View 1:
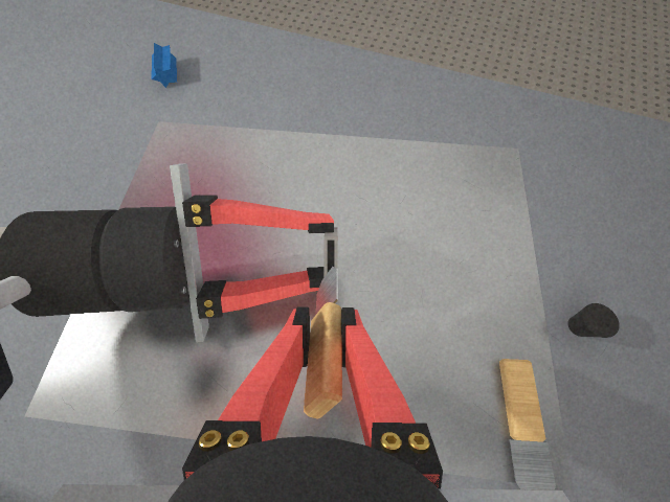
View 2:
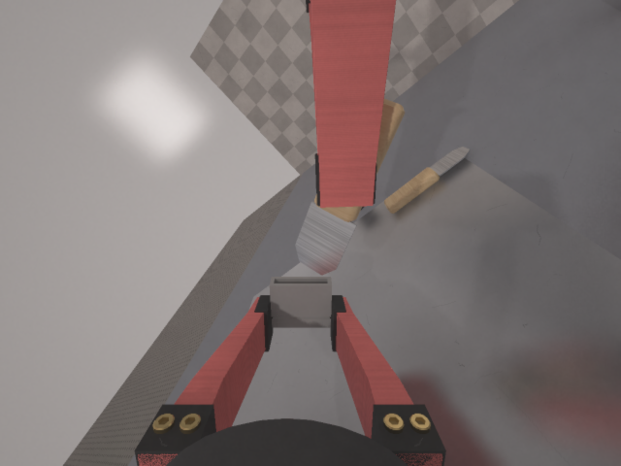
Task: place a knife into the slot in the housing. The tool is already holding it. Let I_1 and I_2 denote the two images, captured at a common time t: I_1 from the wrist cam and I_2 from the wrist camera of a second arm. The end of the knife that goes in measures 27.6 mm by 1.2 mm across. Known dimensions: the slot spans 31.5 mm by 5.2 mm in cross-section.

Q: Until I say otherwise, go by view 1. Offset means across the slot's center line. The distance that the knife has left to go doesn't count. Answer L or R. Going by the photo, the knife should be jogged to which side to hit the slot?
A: R
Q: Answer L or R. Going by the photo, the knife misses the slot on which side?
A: L
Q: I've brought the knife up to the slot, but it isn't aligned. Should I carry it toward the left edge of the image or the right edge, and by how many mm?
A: The right edge, 2.0 mm
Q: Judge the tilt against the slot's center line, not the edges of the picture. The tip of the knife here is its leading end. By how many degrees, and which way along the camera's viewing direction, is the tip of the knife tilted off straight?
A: 20° toward the camera
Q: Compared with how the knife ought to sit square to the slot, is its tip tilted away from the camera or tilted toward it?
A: Toward it
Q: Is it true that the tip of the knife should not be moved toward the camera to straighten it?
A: Yes
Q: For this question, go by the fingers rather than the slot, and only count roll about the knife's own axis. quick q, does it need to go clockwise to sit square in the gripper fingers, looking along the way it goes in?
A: no
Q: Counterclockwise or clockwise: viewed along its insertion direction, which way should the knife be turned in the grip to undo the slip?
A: It should be turned counterclockwise in the grip.
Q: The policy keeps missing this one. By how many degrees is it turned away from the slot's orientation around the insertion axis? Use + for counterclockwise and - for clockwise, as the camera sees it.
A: -29°
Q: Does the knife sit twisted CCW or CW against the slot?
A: It sits twisted 29° CW.
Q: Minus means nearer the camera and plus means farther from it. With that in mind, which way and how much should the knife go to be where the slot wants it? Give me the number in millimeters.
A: -5.8 mm
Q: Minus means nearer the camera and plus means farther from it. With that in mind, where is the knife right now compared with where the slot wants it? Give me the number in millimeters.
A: +5.8 mm
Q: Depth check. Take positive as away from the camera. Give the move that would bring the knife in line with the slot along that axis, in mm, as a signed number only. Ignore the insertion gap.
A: -5.8
